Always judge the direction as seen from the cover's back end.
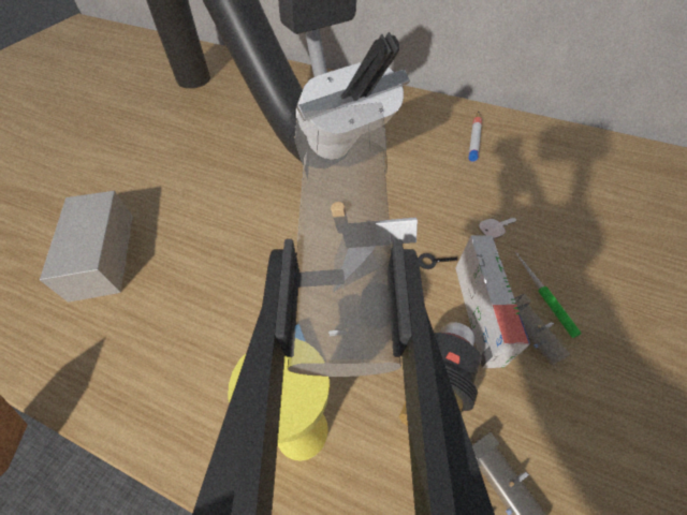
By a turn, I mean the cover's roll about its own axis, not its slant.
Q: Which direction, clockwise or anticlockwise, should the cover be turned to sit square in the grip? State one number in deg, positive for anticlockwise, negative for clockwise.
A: -8.5
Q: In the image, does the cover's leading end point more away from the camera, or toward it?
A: away
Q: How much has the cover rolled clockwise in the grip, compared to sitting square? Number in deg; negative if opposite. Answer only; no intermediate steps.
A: -8.5
